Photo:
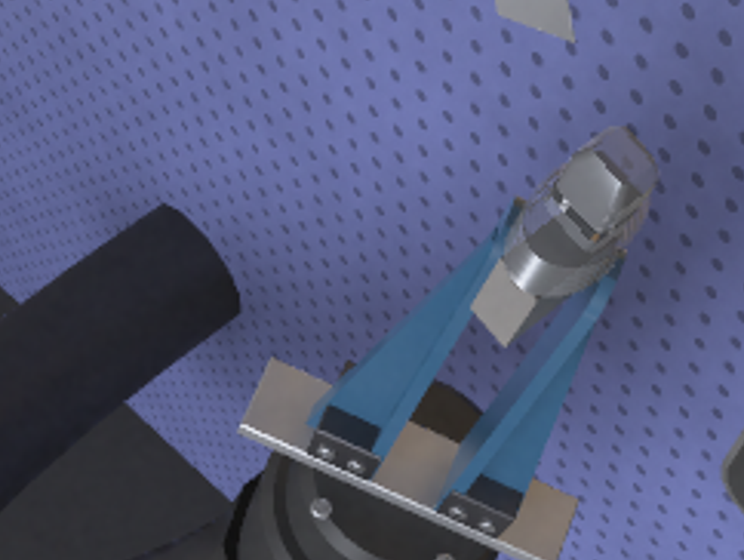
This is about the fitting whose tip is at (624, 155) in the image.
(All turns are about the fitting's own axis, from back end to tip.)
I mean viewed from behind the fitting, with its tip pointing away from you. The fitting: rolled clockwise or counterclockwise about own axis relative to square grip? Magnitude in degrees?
Counterclockwise, 26.4 degrees
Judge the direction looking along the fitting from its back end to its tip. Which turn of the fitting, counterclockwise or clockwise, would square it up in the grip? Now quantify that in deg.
Clockwise, 26.4 degrees
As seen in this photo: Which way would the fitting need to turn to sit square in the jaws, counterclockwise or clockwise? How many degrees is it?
Counterclockwise, 26.4 degrees
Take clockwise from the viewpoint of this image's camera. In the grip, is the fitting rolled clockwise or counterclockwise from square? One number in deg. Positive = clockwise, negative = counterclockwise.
26.4
